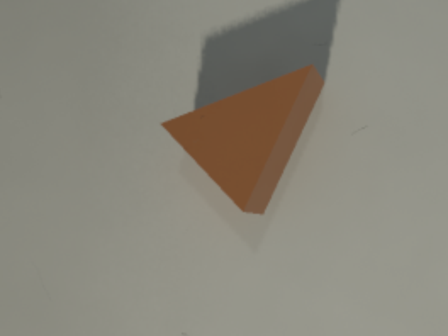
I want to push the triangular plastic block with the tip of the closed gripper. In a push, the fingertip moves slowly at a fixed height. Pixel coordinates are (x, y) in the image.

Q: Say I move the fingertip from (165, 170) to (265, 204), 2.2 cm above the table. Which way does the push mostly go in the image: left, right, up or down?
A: right

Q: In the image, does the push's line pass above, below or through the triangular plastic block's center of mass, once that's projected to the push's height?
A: Below it

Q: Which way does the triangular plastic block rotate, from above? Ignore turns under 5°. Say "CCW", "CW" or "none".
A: CCW
